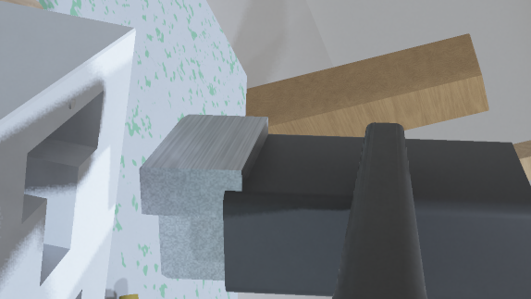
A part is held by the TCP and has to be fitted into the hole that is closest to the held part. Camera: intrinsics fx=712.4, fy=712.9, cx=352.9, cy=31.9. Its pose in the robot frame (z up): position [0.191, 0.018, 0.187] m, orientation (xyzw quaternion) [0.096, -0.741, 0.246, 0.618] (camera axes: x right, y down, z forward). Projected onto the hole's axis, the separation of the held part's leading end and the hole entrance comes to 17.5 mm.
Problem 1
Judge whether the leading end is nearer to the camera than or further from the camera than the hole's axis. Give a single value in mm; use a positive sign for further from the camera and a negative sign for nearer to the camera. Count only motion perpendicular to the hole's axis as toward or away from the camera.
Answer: 7.6
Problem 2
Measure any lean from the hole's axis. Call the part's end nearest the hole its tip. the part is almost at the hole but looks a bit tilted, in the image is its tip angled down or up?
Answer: its tip is angled down.
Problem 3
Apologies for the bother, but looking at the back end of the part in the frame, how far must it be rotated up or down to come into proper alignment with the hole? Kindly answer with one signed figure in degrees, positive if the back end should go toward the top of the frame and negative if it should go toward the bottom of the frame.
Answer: -9°
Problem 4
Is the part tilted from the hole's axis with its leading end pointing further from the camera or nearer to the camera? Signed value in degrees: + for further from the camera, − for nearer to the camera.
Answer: 5
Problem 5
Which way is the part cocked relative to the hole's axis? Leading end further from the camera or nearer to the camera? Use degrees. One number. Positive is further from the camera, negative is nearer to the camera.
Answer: 5
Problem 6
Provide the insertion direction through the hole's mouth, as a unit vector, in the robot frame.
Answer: [0.30, -0.33, -0.90]
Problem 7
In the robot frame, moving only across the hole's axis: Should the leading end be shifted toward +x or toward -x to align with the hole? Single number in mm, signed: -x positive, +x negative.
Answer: -6.9
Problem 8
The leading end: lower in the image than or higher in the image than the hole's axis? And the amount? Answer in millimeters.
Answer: higher, 2.3 mm
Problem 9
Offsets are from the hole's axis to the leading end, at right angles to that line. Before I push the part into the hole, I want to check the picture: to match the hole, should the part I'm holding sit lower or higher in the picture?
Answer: lower
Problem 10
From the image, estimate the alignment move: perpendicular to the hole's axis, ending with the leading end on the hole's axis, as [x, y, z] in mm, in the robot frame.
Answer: [6.9, 3.9, 0.9]
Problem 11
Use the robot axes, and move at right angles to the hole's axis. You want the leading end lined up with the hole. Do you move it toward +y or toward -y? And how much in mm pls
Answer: +y, 3.9 mm
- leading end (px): [165, 202]
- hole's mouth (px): [62, 194]
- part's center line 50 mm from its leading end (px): [417, 212]
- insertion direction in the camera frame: [-0.98, -0.20, 0.00]
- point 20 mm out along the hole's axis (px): [167, 215]
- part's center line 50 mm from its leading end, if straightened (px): [412, 252]
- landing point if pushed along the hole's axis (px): [79, 185]
